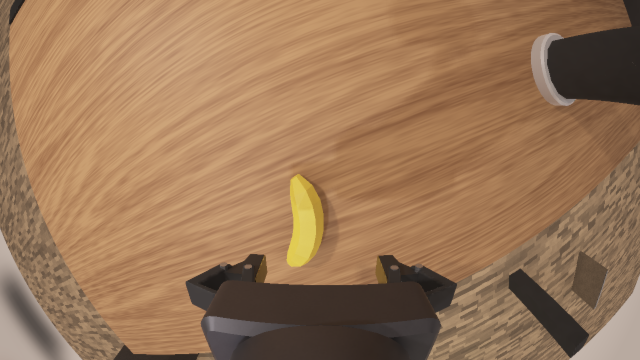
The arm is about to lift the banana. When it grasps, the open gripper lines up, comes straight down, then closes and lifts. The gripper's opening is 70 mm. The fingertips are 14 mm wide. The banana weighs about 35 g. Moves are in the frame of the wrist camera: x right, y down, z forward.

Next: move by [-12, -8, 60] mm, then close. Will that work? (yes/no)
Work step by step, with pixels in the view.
Open fingertips: [267, 232] and [348, 234]
Their height above the table: 30 mm
Way in: clear.
Between the pads: nothing. They close 6 mm short of it.
Answer: no

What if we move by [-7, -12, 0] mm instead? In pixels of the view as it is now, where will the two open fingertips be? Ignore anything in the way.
[255, 245] and [366, 247]

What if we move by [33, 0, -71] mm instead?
[318, 326] and [484, 308]

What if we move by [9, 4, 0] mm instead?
[281, 269] and [389, 268]

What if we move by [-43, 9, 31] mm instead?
[223, 257] and [310, 262]

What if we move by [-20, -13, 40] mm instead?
[252, 230] and [340, 232]

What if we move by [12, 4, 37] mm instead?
[291, 253] and [380, 253]

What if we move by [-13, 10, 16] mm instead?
[253, 268] and [352, 271]

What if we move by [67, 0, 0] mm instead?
[371, 263] and [465, 256]
